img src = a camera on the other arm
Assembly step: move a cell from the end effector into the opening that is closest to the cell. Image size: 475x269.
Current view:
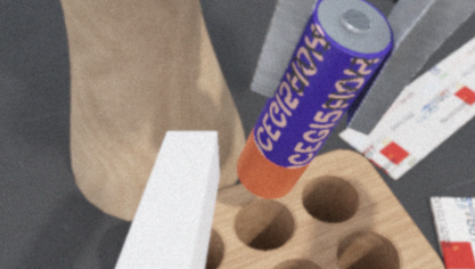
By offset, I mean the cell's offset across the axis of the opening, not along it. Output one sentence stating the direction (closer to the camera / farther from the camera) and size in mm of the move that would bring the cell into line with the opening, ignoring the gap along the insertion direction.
Move it 5 mm closer to the camera.

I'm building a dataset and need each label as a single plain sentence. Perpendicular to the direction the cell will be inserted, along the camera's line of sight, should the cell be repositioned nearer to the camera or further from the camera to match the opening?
It should be repositioned nearer to the camera.

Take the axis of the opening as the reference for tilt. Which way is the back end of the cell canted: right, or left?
It's canted right.

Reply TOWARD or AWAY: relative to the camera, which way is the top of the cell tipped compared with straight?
TOWARD
